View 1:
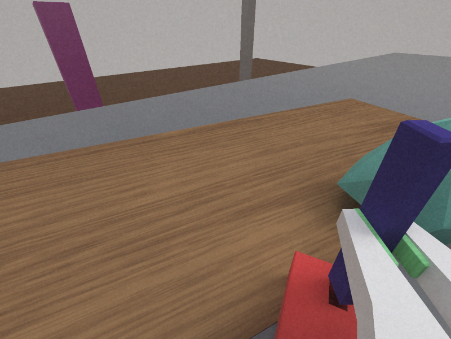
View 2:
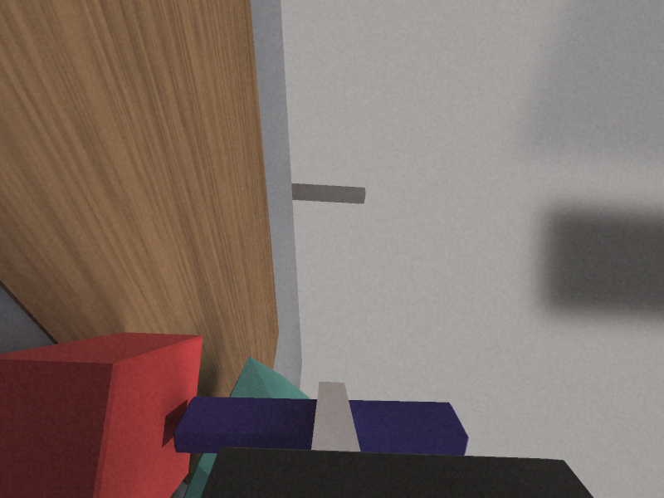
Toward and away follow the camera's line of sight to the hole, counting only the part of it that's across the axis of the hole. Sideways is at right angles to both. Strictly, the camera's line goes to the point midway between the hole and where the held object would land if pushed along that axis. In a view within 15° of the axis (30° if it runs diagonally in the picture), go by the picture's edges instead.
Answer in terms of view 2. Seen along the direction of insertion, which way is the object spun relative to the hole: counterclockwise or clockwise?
It's spun counterclockwise.
